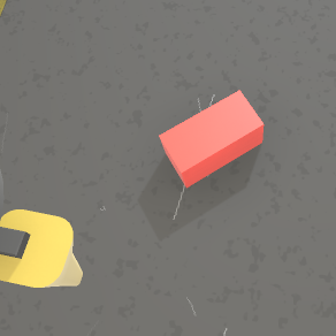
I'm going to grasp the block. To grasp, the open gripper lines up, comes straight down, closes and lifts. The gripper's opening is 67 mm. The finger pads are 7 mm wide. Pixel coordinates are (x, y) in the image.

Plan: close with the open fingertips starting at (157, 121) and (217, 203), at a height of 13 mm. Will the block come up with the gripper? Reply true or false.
true
